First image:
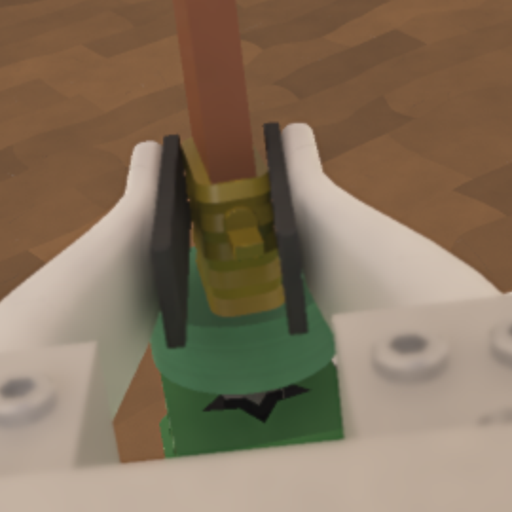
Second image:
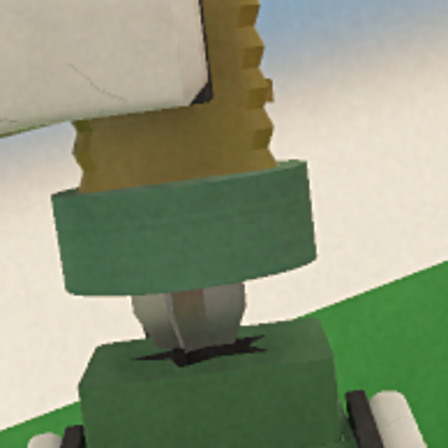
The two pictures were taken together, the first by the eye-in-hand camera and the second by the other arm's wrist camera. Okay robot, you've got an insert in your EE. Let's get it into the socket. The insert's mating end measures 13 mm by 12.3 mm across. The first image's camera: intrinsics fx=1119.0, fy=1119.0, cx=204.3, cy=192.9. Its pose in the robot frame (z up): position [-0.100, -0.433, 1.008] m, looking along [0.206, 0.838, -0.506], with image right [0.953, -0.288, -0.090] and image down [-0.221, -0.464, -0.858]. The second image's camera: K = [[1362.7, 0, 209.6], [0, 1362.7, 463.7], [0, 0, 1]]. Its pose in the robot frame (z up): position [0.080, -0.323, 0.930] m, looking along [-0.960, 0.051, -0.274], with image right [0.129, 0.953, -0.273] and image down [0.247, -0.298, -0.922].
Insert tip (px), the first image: [253, 388]
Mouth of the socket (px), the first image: [253, 391]
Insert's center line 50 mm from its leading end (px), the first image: [209, 53]
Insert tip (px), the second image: [200, 343]
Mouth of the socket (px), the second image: [206, 350]
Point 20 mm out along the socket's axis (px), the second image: [181, 165]
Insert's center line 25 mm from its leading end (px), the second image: [169, 108]
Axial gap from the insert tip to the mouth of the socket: 0.9 mm
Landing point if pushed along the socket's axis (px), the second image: [201, 350]
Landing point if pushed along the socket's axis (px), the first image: [254, 393]
